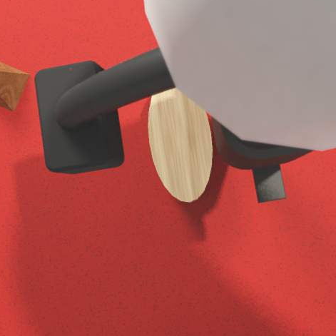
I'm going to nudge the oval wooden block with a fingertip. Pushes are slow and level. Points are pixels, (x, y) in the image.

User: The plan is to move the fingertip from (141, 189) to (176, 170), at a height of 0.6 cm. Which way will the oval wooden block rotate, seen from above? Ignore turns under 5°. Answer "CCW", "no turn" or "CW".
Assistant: CCW
